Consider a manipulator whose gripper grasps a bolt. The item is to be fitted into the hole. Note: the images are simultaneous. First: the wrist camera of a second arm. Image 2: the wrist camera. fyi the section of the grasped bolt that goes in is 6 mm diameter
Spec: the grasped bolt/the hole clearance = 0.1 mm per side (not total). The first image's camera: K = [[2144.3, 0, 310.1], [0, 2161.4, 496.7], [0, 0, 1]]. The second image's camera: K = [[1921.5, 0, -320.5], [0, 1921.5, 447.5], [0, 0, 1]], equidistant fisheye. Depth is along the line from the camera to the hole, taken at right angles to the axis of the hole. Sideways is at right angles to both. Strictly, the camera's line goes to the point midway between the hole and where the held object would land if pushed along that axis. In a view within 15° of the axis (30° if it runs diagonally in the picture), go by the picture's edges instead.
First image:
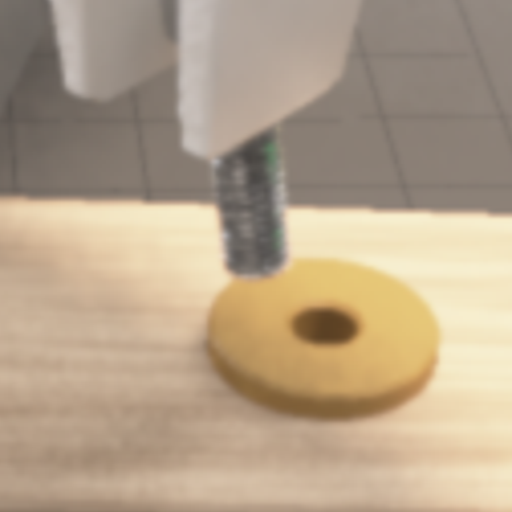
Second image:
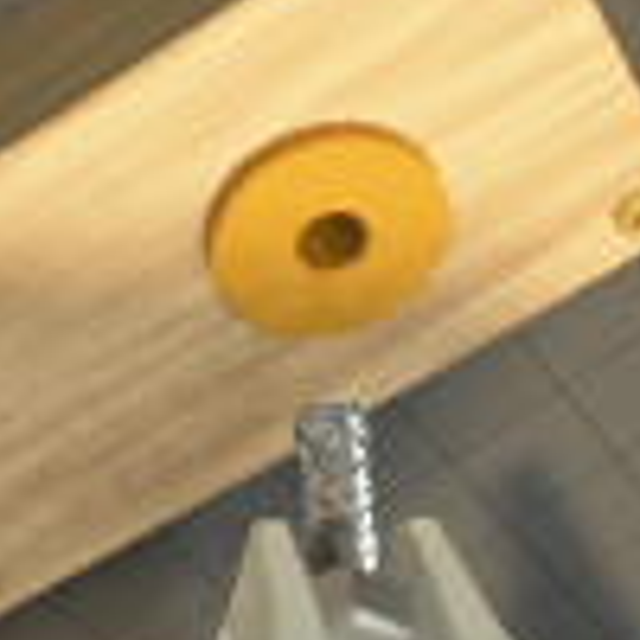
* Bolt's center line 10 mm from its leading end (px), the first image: (246, 155)
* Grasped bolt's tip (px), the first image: (256, 264)
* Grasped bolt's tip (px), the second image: (330, 421)

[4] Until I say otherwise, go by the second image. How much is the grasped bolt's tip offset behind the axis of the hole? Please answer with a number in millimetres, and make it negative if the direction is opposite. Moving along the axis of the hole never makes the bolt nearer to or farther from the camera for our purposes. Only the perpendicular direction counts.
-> +8.0

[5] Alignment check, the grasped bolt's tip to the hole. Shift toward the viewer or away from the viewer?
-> Toward
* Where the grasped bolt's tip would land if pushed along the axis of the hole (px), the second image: (299, 335)

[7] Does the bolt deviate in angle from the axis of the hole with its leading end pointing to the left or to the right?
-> Right

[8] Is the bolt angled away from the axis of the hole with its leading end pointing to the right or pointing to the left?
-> Right

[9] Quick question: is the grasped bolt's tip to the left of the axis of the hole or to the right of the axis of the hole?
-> Left

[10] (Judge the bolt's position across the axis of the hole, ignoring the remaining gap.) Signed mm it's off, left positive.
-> 5.4 mm
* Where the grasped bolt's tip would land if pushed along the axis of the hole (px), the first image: (249, 366)
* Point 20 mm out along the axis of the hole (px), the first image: (343, 128)
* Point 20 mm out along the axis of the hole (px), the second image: (399, 411)
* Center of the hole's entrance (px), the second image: (333, 245)
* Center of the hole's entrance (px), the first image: (324, 322)
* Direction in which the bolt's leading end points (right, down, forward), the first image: [0.07, 0.82, 0.57]
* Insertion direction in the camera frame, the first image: [-0.08, 0.75, 0.65]

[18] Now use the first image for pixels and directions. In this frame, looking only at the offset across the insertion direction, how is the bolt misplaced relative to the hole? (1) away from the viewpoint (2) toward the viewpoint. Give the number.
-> 2

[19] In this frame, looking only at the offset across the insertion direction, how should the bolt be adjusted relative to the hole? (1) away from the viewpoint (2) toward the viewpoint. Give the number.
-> 1

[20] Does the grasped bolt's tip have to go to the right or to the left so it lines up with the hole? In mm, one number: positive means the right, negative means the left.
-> +6.3

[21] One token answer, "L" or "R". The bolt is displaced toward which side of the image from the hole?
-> L
